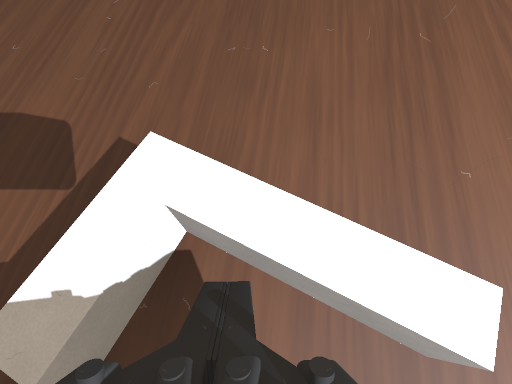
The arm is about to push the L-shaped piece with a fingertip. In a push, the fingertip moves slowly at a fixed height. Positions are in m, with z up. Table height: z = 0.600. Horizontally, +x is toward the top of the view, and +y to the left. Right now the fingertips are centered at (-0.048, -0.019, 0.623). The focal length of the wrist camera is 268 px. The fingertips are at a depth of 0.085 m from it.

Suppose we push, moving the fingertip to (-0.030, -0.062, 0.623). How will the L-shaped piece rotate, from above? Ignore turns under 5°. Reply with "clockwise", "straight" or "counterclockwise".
counterclockwise
